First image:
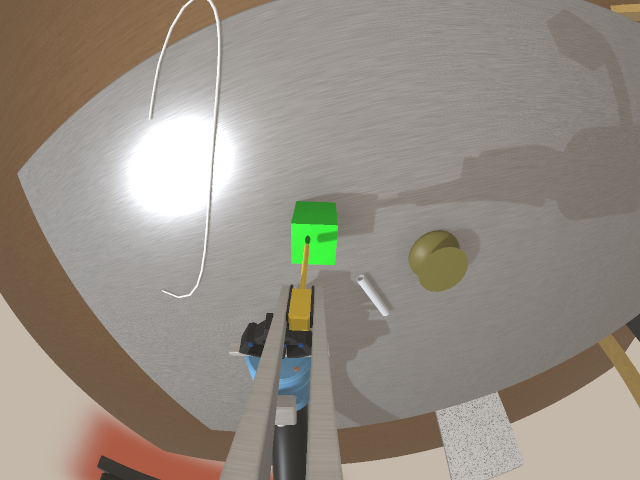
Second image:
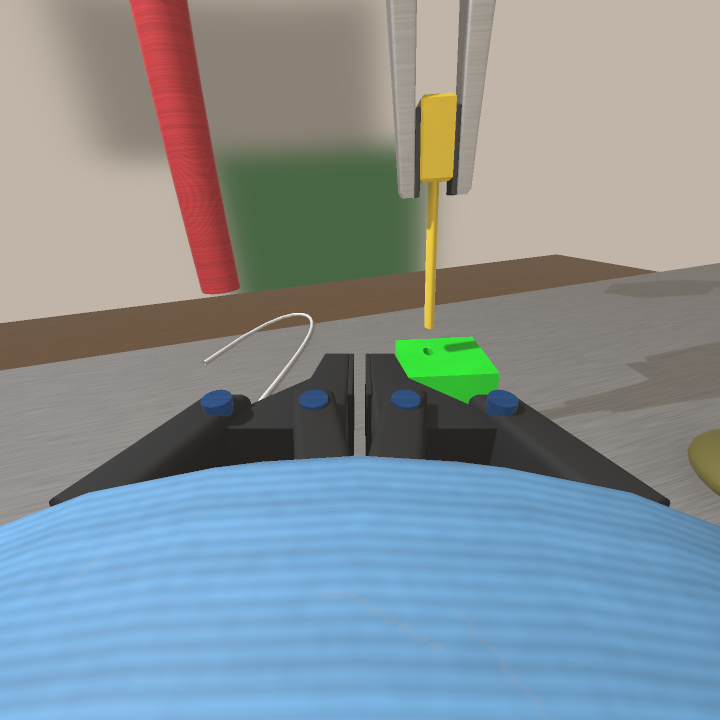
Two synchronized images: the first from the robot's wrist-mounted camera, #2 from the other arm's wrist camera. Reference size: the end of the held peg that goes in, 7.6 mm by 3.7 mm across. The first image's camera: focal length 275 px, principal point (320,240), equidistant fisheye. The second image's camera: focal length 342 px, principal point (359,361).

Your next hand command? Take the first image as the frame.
It's lined up and straight, so push it straight in.
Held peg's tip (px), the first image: (306,247)
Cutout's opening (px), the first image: (307,240)
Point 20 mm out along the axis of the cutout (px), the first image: (306,254)
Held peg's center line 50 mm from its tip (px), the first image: (302,292)
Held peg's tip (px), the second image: (429,326)
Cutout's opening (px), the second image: (428,351)
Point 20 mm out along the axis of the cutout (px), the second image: (429,305)
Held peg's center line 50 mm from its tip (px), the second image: (433,190)
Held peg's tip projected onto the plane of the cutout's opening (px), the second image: (428,351)
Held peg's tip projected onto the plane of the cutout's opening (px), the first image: (307,240)
